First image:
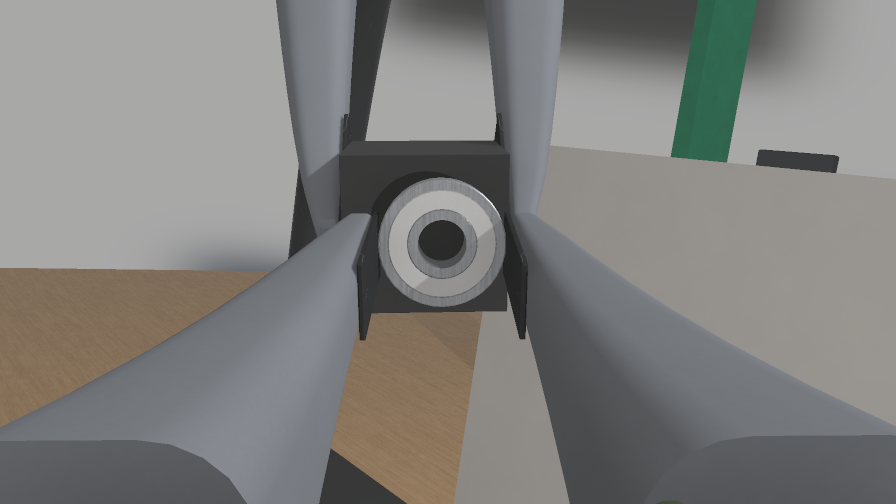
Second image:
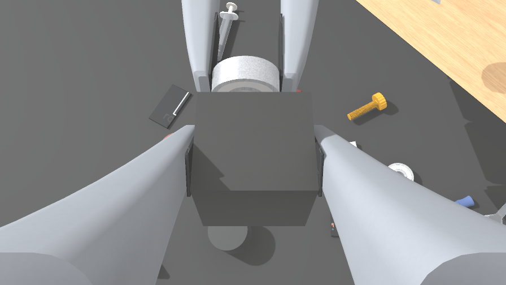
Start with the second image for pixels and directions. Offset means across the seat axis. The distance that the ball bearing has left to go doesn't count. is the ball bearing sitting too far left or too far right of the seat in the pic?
too far left

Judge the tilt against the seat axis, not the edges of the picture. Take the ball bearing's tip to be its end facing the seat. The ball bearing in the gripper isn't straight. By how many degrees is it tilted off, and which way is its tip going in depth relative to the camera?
5°, tip away from the camera
